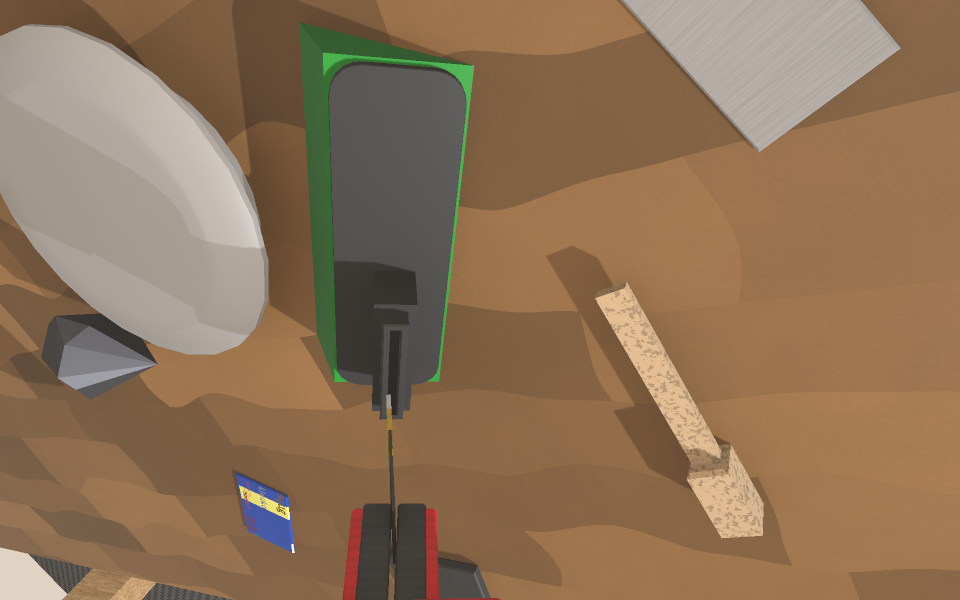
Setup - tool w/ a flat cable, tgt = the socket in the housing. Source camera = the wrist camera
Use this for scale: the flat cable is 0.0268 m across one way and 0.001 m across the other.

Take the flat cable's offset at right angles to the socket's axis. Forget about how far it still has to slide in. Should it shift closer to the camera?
Yes
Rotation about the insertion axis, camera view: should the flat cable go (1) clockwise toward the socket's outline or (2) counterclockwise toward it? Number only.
1
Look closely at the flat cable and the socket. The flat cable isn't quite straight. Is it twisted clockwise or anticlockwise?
anticlockwise
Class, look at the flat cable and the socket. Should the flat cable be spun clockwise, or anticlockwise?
clockwise
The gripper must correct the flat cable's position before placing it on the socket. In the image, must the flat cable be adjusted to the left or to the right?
To the right
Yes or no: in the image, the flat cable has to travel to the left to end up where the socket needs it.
No
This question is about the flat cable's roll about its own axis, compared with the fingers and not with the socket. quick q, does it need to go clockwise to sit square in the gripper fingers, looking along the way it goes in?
yes
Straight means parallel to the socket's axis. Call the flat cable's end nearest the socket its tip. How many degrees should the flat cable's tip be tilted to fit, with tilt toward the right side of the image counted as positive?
2°
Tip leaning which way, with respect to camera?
Toward the camera.
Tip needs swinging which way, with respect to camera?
Away from the camera.
